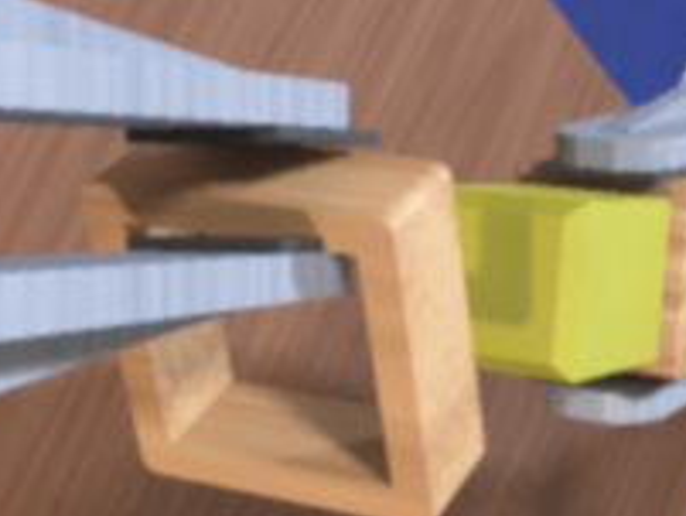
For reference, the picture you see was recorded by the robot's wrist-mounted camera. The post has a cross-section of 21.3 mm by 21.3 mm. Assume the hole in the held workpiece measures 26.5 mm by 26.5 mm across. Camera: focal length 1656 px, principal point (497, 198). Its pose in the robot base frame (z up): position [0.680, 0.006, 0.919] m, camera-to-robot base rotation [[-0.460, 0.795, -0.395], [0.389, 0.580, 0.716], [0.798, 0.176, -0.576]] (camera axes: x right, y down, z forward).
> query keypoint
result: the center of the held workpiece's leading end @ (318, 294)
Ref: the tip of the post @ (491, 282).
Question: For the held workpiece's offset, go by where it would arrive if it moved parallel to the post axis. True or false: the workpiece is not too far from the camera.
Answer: False
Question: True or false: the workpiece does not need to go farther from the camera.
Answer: True
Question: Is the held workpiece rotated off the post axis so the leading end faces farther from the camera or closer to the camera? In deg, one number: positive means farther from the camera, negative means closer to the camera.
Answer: -4.6
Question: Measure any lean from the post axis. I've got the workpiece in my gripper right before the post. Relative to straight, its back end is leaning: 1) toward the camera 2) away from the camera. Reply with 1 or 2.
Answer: 2
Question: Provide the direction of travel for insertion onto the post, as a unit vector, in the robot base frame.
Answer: [-0.56, 0.81, -0.17]
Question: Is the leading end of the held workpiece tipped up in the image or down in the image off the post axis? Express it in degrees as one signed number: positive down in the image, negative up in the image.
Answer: -26.0
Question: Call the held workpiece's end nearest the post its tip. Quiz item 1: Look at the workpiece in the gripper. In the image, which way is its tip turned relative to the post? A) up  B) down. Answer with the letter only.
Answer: A
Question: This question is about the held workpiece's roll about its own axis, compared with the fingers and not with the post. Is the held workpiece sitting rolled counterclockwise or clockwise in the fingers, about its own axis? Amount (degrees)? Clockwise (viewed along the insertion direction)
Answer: 6.8 degrees clockwise
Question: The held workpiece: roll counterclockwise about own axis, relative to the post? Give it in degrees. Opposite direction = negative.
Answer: -0.9
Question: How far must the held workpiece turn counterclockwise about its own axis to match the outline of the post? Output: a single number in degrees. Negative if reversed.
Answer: 0.9
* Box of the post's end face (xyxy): [421, 202, 564, 365]
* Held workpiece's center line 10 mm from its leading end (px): (269, 344)
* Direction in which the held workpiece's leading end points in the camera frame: [0.40, -0.45, 0.80]
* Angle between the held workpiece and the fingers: 26.4 degrees
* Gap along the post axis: 28.8 mm
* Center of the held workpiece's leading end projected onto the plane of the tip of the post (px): (447, 279)
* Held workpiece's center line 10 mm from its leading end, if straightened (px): (264, 300)
